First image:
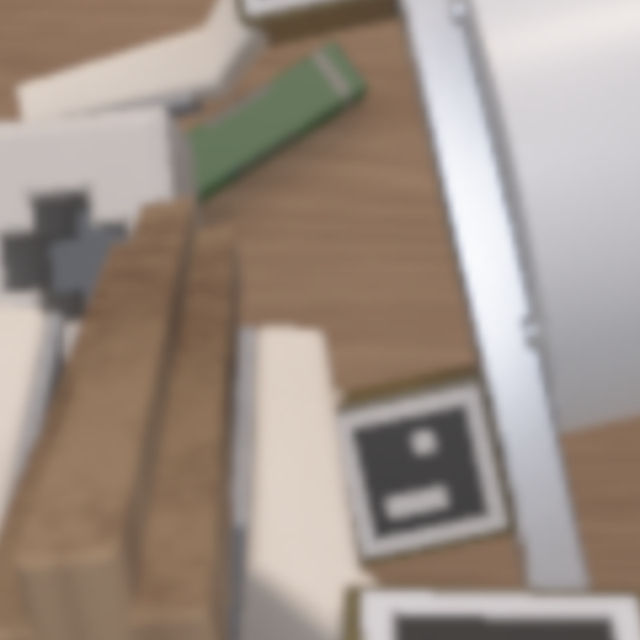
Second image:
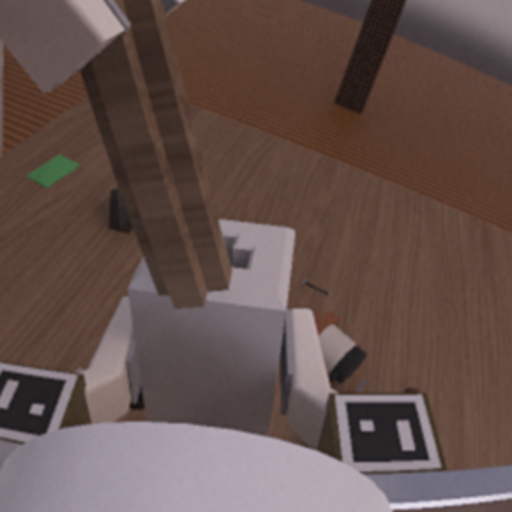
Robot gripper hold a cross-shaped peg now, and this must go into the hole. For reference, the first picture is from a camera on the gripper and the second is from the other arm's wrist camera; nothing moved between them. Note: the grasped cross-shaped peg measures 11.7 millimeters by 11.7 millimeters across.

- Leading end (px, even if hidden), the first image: [177, 258]
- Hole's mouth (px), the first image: [64, 259]
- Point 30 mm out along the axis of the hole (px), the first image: [7, 254]
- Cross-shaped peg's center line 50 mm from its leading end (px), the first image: [139, 438]
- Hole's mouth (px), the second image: [214, 252]
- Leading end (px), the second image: [196, 285]
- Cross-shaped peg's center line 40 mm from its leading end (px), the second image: [122, 42]
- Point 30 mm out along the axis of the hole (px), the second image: [218, 93]
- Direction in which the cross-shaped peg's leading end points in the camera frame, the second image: [0.19, 0.85, 0.50]
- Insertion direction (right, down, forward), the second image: [-0.05, 0.84, 0.53]
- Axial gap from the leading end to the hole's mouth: 1 mm
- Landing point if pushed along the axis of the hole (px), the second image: [196, 292]
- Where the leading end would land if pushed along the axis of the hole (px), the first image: [178, 258]
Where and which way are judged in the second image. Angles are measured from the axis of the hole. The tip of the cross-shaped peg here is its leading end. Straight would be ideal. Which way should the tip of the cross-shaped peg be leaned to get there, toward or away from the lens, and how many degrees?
Away from the lens, 3°
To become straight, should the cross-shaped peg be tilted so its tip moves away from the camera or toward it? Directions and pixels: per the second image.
It should be tilted so its tip moves away from the camera.
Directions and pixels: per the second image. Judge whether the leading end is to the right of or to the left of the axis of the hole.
Left
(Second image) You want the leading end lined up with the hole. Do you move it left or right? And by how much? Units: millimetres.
Right, 3 mm
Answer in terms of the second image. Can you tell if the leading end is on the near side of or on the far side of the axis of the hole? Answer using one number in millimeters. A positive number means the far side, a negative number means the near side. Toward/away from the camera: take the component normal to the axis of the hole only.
-11
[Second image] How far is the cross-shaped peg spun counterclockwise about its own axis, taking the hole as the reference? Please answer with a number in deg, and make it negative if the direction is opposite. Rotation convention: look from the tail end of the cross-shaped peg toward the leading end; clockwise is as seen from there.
3
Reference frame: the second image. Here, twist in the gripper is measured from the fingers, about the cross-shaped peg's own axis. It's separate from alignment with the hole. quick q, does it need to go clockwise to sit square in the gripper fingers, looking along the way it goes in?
yes
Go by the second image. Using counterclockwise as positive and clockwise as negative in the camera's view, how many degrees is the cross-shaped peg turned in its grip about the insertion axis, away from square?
+13°
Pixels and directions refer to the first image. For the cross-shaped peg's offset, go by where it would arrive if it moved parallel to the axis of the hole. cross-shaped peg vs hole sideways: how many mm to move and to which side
11 mm, left
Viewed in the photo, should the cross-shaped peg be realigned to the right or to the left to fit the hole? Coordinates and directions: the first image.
Left
